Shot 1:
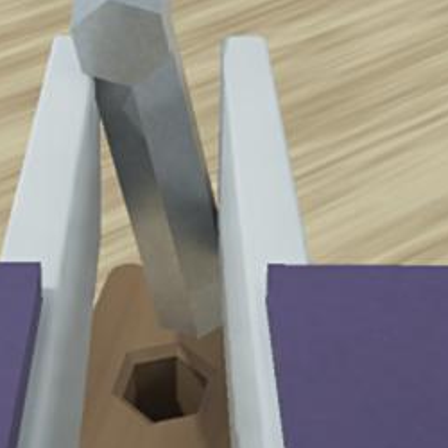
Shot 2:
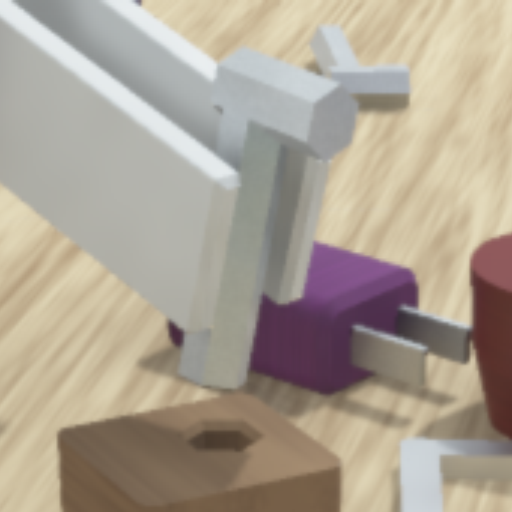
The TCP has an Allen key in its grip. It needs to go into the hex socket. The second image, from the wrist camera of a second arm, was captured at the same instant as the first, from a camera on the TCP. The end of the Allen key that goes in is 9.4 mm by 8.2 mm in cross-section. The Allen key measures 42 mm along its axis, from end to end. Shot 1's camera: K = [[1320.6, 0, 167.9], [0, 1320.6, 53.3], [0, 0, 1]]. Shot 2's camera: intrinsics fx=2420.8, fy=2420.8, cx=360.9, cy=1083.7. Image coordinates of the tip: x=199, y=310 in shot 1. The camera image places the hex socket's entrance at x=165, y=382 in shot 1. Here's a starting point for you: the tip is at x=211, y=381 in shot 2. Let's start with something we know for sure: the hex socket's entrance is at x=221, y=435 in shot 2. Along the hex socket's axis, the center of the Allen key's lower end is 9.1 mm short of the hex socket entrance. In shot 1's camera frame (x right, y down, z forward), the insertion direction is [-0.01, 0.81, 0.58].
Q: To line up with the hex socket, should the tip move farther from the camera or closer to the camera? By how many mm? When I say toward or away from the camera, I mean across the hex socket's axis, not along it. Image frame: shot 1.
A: Closer, 2 mm
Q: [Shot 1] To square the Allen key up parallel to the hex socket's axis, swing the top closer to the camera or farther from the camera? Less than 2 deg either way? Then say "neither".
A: Closer
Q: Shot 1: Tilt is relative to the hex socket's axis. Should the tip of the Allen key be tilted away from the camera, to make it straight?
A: Yes
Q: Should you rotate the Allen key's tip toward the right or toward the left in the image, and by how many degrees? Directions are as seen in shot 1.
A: Toward the left, 12°
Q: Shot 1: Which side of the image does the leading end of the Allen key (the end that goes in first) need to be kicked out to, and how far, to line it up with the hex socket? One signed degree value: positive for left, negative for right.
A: 12°
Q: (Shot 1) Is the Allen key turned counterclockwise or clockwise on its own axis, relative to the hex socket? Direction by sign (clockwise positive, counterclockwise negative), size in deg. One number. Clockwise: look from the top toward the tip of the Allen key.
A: -15
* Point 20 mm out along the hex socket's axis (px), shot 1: x=166, y=248
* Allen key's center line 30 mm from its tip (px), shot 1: x=139, y=79
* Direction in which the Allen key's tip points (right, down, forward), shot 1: [0.20, 0.83, 0.53]
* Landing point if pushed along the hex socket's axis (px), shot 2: x=211, y=446
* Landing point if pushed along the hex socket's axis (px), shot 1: x=197, y=368
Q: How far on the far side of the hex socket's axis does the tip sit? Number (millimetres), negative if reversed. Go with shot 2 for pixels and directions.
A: -4
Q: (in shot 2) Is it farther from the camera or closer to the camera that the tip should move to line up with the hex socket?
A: Farther
